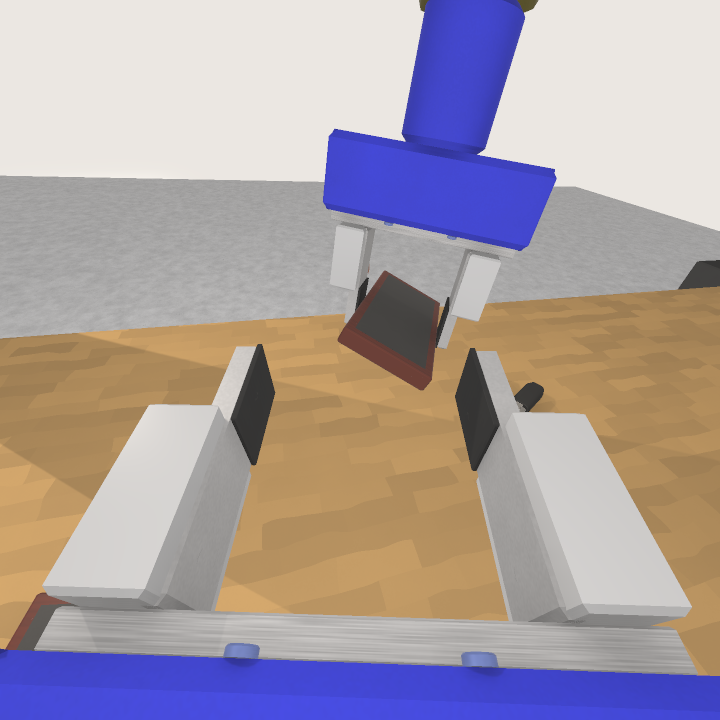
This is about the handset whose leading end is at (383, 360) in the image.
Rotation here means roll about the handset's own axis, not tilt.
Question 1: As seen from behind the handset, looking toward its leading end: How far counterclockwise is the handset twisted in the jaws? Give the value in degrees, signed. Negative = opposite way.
+18
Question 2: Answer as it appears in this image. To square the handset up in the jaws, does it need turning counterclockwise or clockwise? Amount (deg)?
18° counterclockwise
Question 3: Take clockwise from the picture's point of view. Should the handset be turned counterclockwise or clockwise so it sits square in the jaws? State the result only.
Counterclockwise
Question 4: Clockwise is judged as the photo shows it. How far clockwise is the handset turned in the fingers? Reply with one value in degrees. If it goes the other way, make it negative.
+18
